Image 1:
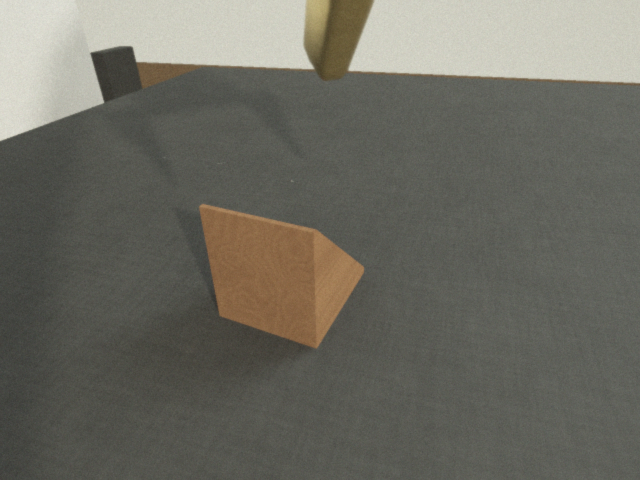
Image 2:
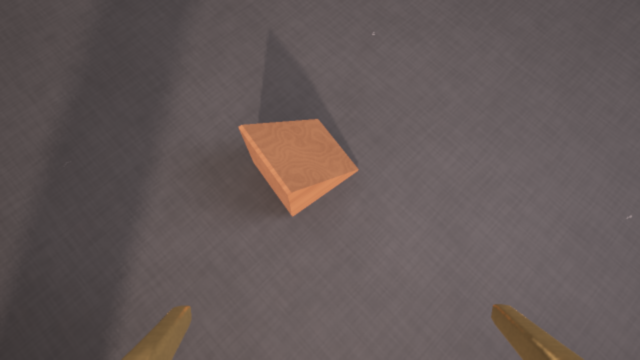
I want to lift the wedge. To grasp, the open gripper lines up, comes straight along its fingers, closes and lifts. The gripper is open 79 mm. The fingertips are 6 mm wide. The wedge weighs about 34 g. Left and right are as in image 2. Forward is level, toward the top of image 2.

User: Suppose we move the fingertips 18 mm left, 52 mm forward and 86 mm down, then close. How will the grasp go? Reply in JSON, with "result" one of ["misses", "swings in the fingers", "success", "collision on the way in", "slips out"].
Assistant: {"result": "slips out"}

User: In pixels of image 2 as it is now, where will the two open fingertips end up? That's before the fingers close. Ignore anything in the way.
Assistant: [220, 199] and [364, 200]

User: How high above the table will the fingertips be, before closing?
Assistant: 18 mm
